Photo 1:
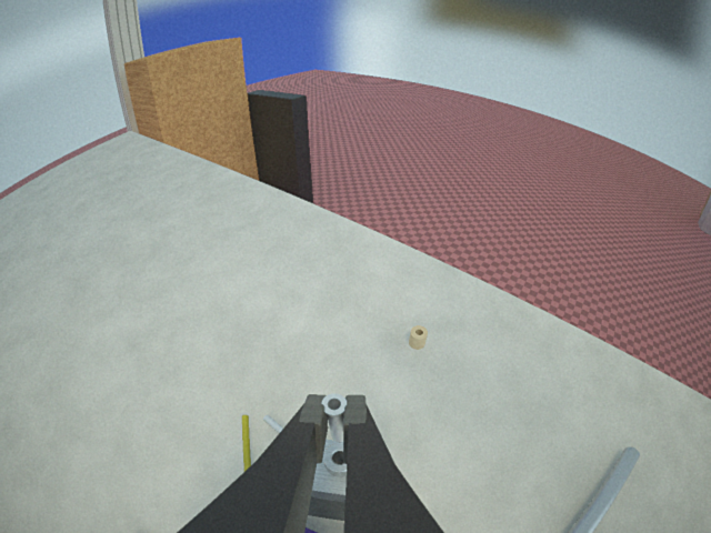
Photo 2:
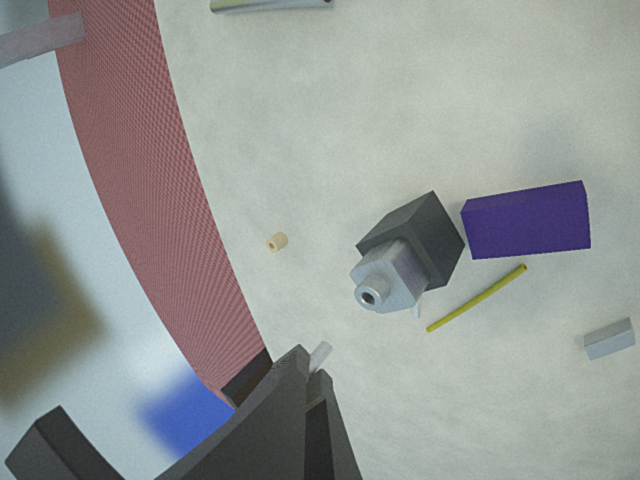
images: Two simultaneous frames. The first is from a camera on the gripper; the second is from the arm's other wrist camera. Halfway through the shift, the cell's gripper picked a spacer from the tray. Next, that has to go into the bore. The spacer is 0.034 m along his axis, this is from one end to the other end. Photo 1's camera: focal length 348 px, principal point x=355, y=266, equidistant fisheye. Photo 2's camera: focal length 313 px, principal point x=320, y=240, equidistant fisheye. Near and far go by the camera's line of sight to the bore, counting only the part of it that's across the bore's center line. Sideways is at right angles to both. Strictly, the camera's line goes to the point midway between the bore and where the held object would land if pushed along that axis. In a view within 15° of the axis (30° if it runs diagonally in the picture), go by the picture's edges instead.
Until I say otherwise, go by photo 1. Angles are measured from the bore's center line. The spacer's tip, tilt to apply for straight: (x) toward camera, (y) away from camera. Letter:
y
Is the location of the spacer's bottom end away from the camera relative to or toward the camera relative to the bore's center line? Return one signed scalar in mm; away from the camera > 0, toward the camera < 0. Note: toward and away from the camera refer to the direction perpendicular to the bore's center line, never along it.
-2.5
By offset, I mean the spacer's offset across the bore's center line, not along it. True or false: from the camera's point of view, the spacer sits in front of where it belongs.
True
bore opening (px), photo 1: x=339, y=457
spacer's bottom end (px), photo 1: x=339, y=434
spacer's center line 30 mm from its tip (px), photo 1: x=334, y=408
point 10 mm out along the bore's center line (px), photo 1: x=338, y=452
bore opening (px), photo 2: x=367, y=298
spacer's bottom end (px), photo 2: x=327, y=345
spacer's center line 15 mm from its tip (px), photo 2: x=310, y=365
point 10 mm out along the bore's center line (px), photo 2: x=359, y=308
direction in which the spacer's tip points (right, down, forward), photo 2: [0.58, -0.52, 0.63]
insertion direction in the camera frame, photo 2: [0.58, -0.49, 0.65]
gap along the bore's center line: 44.9 mm
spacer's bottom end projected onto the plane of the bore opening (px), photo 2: x=368, y=296
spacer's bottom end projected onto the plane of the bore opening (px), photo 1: x=341, y=460
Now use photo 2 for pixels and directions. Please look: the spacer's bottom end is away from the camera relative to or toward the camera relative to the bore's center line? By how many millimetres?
toward, 2.6 mm
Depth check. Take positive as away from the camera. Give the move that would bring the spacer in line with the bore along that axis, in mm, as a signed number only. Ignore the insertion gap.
+2.6
